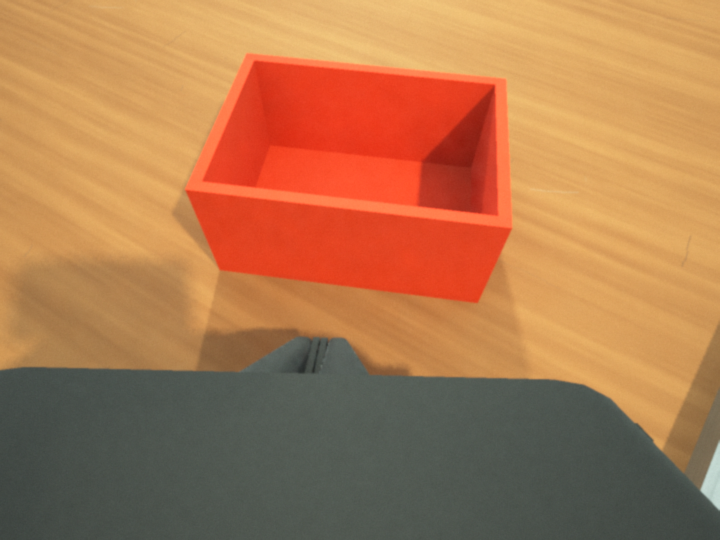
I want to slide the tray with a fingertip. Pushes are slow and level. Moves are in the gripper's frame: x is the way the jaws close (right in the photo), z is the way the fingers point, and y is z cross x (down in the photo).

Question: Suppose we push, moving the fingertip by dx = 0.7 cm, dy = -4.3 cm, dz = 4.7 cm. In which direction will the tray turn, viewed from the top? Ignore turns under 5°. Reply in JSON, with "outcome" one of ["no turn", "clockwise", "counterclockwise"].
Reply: {"outcome": "no turn"}

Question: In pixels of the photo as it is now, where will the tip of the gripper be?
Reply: [352, 184]

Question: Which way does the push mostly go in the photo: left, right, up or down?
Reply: up

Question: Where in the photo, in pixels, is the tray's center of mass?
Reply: [360, 184]

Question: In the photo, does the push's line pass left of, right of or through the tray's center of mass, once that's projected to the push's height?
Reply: Through it
